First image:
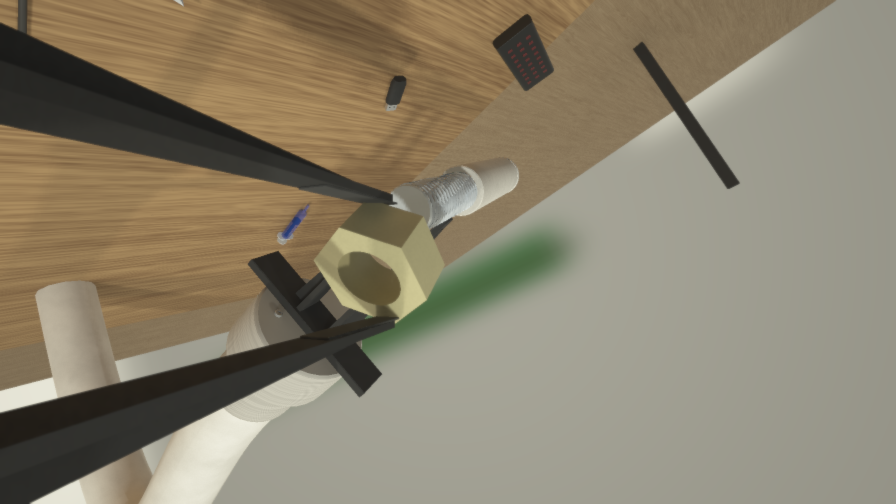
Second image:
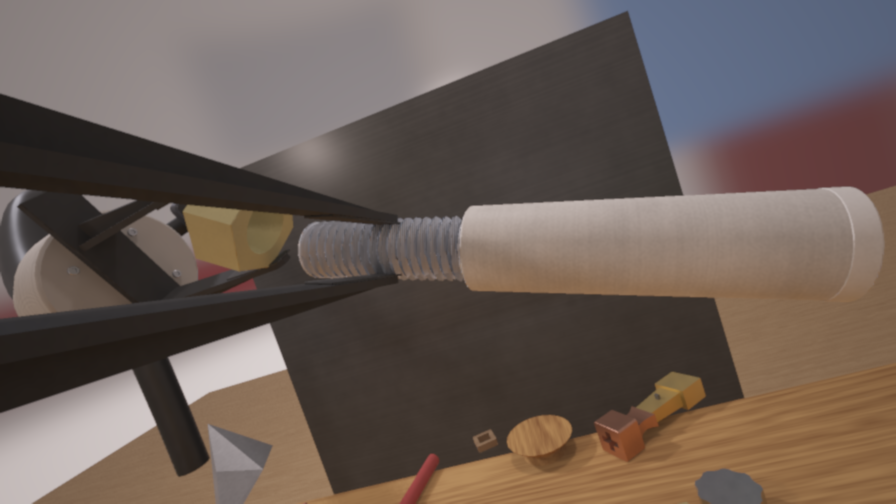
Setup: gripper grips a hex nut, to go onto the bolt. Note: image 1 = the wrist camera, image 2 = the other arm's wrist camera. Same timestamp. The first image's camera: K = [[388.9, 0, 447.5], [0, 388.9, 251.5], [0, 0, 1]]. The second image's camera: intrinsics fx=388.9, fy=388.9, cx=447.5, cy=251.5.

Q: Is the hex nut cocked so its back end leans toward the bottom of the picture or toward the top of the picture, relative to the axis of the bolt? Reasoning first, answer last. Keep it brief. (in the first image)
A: Leading end at (392, 246)
20 mm back along its center line: (369, 278)
If it were straight, that would be at (364, 261)
The difference has a component of 18.3 px toward the bottom of the picture
At about 2.82 px/mm, that's 18.3 / 2.82 = 6.5 mm
Its back end leans asin(6.5 / 20) = 19° that way, so its leading end points toward the top of the picture
So: Down
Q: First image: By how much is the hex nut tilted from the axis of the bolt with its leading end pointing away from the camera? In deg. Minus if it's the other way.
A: -7
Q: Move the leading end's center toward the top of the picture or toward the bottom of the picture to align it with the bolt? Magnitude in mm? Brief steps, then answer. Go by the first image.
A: Leading end at (392, 246), bolt at (407, 210)
Gap along the axis ≈ 22.7 mm
Pushed straight on, it lands at (417, 234)
Its miss has a component of 25.5 px toward the bottom of the picture
Scale that way ≈ 2.25 px/mm
Offset = 25.5 / 2.25 = 11.3 mm
So: Up, 11.3 mm
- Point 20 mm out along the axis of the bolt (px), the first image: (385, 219)
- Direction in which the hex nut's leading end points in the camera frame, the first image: [0.31, -0.58, 0.75]
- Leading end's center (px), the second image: (266, 226)
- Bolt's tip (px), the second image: (316, 250)
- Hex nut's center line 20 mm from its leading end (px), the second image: (224, 214)
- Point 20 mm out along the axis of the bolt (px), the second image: (278, 250)
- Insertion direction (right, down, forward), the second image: [0.94, -0.01, -0.34]
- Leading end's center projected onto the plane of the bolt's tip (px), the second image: (309, 224)
